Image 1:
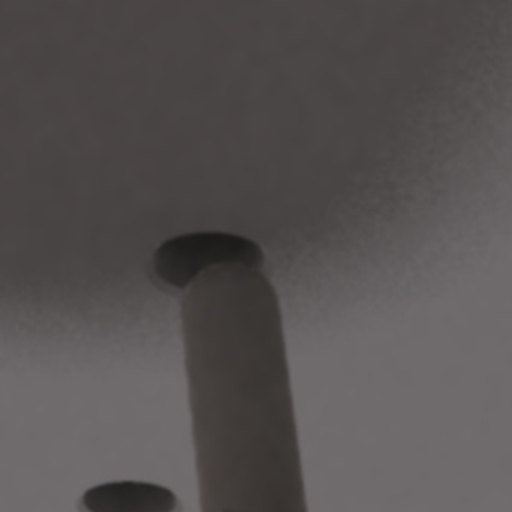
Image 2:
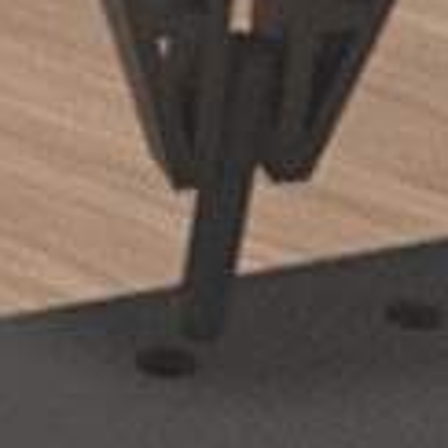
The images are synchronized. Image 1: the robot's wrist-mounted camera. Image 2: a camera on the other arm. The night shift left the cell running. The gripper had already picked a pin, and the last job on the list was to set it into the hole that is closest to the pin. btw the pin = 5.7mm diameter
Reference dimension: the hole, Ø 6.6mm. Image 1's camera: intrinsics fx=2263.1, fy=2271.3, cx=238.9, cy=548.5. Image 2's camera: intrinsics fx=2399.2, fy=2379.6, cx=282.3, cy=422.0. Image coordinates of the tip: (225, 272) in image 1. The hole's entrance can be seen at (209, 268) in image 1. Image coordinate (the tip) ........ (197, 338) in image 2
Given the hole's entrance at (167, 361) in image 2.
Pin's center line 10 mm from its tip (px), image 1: (243, 423)
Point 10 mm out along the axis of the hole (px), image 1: (209, 419)
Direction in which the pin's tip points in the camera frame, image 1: [-0.10, -0.87, 0.48]
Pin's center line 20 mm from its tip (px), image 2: (227, 173)
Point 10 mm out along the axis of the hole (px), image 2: (172, 278)
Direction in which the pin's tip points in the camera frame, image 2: [-0.17, 0.83, 0.54]
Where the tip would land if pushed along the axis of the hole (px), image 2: (196, 357)
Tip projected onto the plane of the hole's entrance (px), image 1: (224, 237)
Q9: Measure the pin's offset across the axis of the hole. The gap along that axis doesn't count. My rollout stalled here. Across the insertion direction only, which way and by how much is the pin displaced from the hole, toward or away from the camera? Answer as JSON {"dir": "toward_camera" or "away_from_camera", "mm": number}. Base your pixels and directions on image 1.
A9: {"dir": "toward_camera", "mm": 3}
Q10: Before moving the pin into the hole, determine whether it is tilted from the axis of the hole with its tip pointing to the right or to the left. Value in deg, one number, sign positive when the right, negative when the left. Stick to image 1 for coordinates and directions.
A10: -5
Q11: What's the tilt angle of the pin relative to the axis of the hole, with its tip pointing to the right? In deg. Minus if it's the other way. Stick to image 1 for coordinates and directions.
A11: -5
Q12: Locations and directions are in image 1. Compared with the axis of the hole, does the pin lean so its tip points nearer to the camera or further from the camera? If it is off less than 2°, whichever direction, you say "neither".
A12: Further
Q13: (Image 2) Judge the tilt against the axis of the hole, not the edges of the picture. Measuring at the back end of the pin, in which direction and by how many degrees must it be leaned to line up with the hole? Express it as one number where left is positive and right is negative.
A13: +6°
